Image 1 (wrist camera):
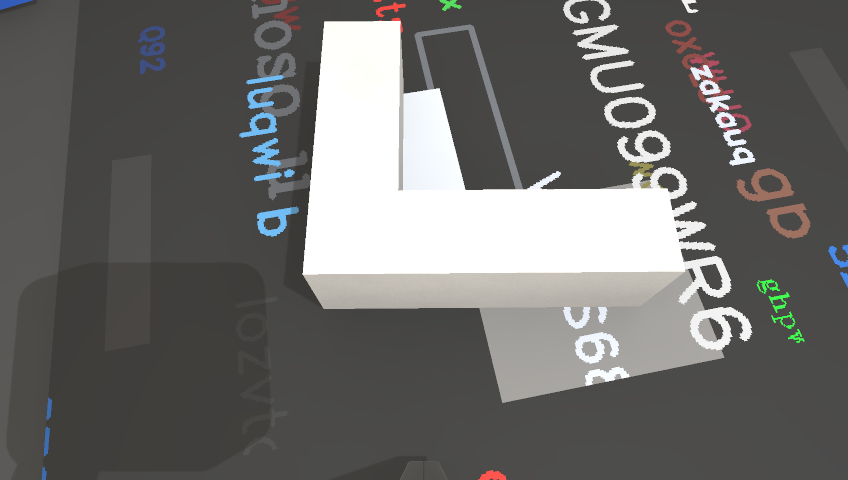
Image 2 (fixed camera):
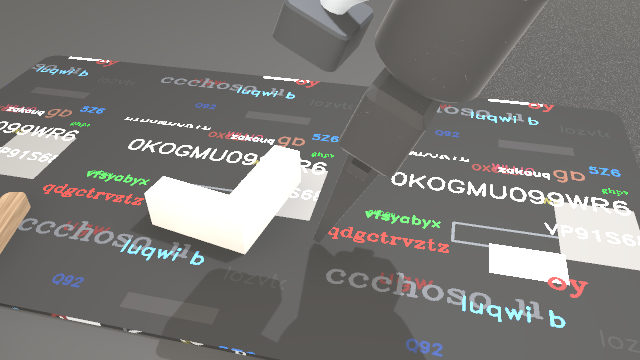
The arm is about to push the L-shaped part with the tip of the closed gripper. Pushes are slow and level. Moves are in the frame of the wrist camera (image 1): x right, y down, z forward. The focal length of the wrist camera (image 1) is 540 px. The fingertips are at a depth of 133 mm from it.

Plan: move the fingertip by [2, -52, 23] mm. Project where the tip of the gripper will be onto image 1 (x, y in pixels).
[431, 254]

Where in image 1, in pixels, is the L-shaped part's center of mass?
[435, 202]

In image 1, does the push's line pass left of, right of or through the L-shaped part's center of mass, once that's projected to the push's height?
Through it

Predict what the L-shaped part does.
It slides along with almost no turn.
